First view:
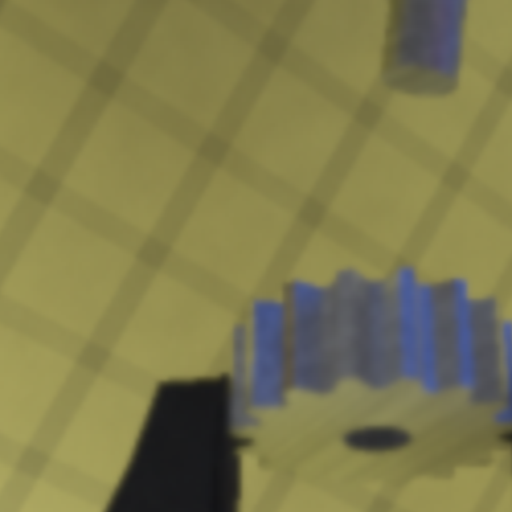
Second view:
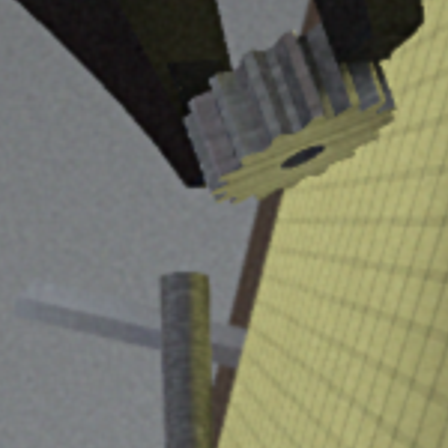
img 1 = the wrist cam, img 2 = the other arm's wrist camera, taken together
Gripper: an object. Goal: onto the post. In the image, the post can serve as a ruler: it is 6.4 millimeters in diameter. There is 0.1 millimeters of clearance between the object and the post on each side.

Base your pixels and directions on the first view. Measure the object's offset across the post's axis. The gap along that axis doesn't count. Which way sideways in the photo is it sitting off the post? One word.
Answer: left
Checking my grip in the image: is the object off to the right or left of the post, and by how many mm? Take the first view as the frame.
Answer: Left, 1.2 mm
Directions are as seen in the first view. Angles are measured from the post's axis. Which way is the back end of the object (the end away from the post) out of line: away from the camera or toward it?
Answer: Toward it
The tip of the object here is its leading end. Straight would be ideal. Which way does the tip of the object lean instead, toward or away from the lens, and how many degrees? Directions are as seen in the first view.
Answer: Away from the lens, 19°
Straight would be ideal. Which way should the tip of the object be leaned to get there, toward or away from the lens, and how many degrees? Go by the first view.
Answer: Toward the lens, 19°
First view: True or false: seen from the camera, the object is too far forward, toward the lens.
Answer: False
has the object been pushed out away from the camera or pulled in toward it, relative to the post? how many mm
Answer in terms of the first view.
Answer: pushed out away from the camera, 19.2 mm
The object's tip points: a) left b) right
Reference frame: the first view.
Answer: a
